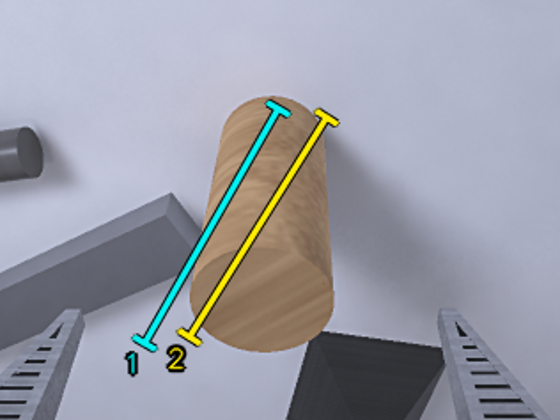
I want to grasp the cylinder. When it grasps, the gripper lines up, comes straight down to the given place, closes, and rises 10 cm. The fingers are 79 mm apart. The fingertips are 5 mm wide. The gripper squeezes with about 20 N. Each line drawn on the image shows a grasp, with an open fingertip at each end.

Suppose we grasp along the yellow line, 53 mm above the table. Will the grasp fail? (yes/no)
no
